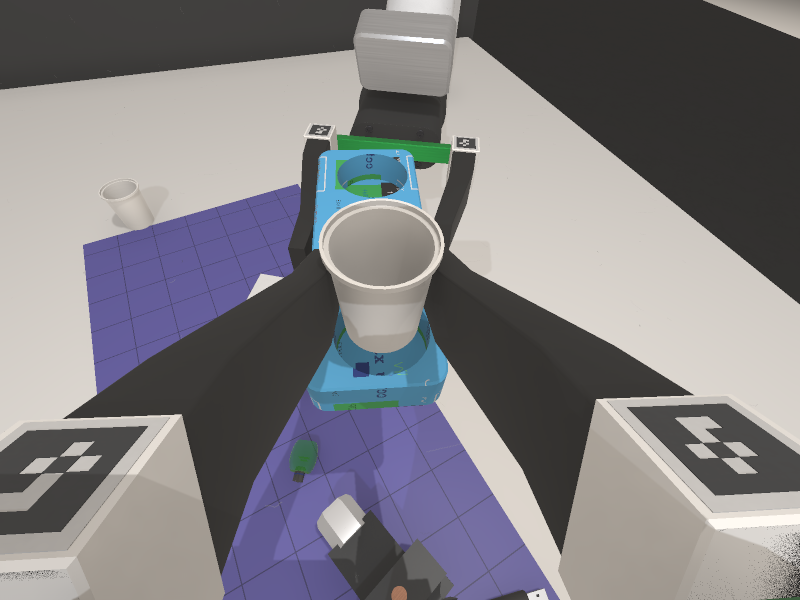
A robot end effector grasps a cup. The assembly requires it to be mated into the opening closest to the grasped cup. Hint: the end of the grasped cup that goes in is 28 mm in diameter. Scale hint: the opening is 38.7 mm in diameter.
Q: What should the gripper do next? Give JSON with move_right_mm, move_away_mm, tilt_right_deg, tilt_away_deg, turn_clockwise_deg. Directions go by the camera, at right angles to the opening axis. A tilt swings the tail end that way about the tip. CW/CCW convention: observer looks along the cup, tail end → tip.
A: {"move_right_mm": 0.0, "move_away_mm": 0.0, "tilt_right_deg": 0, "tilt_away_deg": 0, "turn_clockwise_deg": 0}

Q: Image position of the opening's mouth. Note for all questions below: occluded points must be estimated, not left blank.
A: (381, 330)

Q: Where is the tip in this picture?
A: (381, 320)

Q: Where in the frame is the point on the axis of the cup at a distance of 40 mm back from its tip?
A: (382, 248)

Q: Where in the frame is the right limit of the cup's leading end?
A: (418, 320)

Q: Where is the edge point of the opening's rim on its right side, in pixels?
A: (430, 330)

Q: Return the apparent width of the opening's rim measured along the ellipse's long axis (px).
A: 97 px

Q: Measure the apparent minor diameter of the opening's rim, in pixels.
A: 83 px

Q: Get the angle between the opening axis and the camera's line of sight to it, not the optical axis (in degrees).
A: 31.0°

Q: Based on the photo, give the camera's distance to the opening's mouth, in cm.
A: 15.2 cm

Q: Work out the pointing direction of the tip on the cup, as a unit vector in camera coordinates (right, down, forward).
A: [-0.04, 0.58, 0.81]

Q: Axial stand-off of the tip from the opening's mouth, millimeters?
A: 7.6 mm

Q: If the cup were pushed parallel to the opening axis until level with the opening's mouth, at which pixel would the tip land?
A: (381, 330)

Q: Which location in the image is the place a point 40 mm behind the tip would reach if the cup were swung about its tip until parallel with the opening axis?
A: (382, 248)

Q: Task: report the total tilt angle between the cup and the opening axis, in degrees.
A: 0.0°
